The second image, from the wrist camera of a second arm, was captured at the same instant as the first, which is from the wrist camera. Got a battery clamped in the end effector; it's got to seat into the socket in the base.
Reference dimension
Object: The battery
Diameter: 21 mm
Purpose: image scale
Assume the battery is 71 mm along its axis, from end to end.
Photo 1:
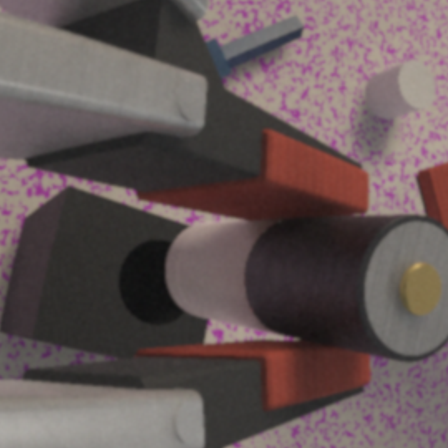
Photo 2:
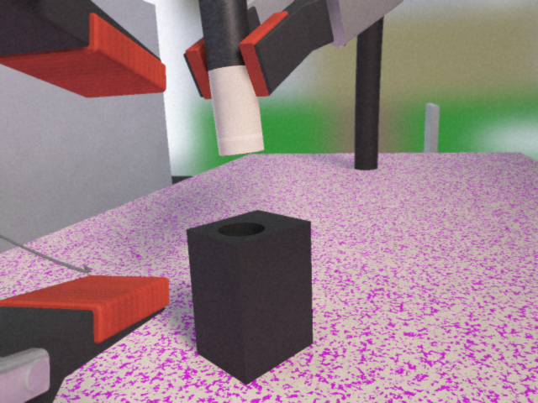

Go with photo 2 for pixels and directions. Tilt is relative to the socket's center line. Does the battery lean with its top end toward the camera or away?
away
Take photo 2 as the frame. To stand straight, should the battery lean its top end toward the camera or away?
toward
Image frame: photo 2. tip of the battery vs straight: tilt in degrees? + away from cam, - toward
-3°
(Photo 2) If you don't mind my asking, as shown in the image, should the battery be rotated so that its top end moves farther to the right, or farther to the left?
Its top end should move 4° farther to the right.
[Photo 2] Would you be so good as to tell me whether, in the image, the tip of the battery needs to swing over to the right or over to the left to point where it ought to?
It needs to swing 4° over to the left.
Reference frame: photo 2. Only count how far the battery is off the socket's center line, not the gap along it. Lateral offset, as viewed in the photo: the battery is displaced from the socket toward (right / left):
Right
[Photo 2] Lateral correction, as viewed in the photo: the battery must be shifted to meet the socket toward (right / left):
Left
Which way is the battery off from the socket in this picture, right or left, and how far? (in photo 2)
Right, 2.1 mm
